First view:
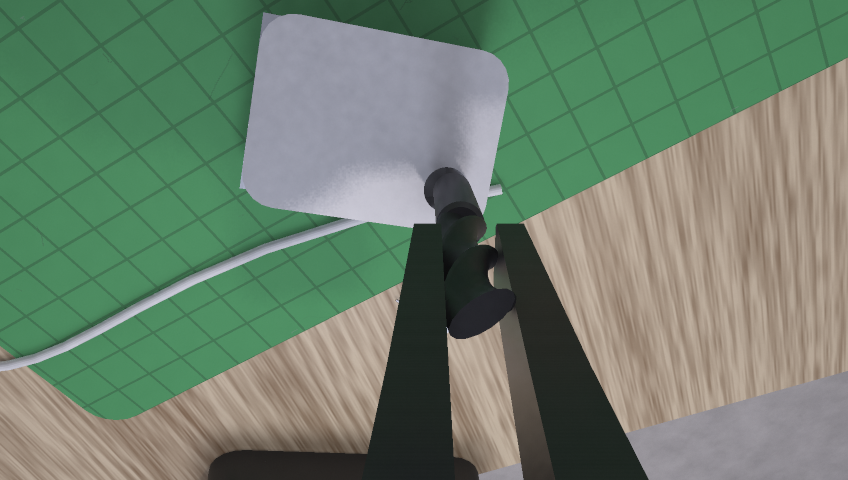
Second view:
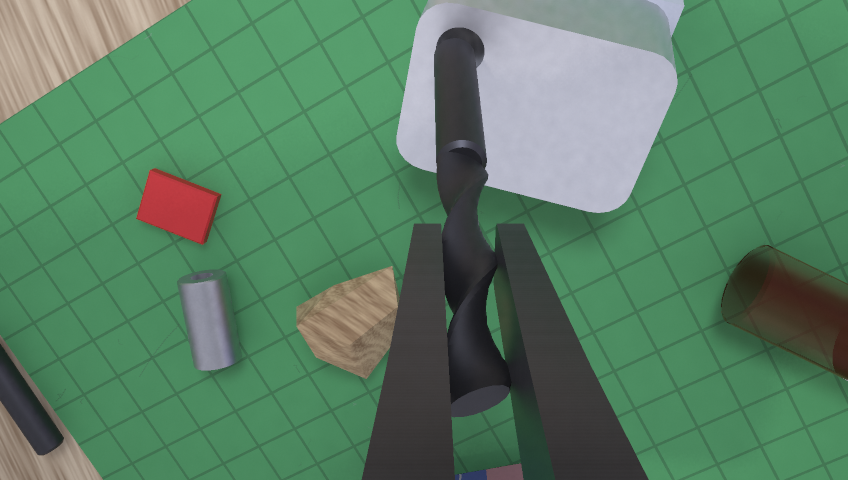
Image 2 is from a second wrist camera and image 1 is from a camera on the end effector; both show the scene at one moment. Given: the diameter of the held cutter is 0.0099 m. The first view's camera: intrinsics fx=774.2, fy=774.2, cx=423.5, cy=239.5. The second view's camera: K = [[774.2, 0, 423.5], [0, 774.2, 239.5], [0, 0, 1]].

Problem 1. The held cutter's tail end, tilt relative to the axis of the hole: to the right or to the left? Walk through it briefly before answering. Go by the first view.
Leading end at (452, 191)
50 mm back along its center line: (461, 228)
If it were straight, that would be at (506, 228)
The difference has a component of 44.0 px to the left
At about 4.89 px/mm, that's 44.0 / 4.89 = 9.0 mm
Its tail end leans asin(9.0 / 50) = 10° that way, so its leading end points to the right
Answer: left

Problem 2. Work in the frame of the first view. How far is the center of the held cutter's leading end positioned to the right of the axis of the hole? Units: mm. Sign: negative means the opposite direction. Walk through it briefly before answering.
Leading end at (452, 191), hole at (446, 189)
Gap along the axis ≈ 2.9 mm
Pushed straight in, it lands at (449, 189)
Its miss has a component of 3.8 px to the right
Scale that way ≈ 3.7 px/mm
Offset = 3.8 / 3.7 = 1.0 mm
Answer: 1.0
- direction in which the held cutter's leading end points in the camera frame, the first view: [0.00, -0.21, 0.98]
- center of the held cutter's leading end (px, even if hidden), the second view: (454, 55)
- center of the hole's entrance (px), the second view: (460, 50)
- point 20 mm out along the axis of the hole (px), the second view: (447, 89)
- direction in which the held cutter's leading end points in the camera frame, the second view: [0.00, -0.63, 0.78]
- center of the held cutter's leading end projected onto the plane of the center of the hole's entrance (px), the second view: (456, 50)
